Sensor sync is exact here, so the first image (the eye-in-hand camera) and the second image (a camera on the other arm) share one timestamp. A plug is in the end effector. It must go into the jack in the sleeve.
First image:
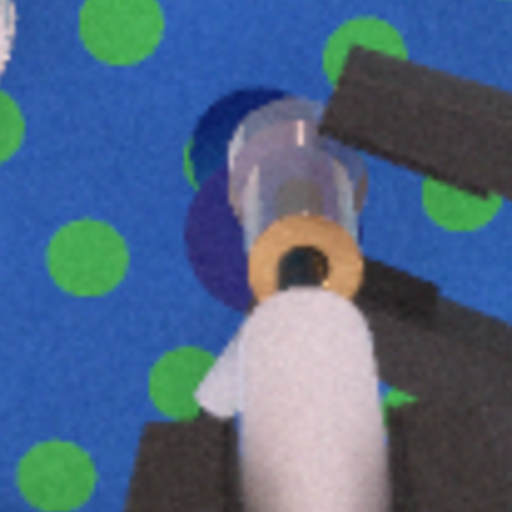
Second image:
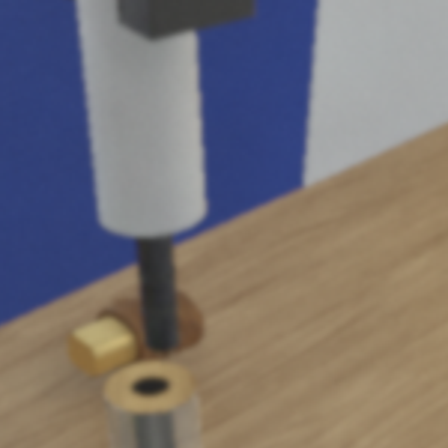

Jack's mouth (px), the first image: (304, 267)
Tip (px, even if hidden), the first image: (298, 266)
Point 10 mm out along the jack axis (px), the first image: (309, 324)
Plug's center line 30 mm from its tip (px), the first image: (314, 461)
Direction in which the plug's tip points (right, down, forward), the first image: [0.01, -0.39, 0.92]
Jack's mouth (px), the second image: (150, 386)
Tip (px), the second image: (162, 347)
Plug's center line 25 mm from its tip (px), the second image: (142, 94)
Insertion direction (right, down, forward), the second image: [0.10, 0.84, 0.53]
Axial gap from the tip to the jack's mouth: 3.5 mm
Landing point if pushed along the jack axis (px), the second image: (165, 379)
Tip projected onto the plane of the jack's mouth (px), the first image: (297, 247)

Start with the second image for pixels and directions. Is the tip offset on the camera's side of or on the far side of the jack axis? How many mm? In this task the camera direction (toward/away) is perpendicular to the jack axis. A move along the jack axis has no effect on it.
Far side, 1.2 mm

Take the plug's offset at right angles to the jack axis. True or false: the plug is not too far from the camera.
False

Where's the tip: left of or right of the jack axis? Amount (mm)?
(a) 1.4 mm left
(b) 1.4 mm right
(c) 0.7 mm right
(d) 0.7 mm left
b

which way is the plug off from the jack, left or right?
right

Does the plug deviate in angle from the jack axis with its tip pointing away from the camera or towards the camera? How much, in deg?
0°

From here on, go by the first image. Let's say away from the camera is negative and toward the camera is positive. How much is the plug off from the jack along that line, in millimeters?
+1.8 mm

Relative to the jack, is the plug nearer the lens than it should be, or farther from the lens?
Nearer
